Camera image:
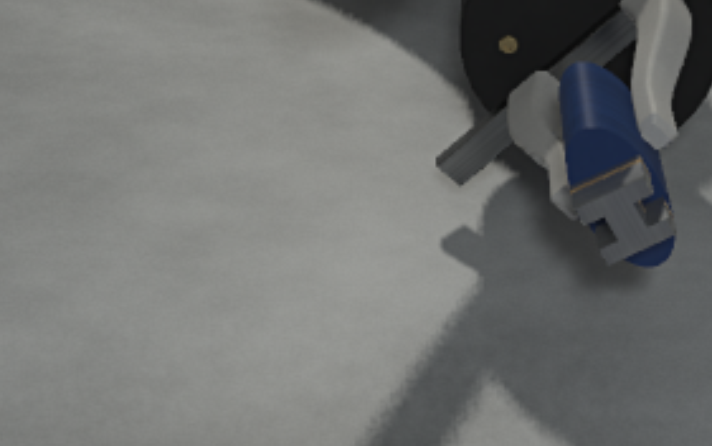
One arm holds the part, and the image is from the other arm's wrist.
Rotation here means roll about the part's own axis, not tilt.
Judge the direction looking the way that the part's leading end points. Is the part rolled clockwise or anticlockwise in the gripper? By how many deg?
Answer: 16 deg anticlockwise
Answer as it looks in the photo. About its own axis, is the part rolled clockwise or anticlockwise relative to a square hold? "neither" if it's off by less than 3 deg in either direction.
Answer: clockwise
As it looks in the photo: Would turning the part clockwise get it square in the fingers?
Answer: no
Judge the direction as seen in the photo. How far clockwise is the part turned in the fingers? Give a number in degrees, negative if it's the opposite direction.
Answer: +16
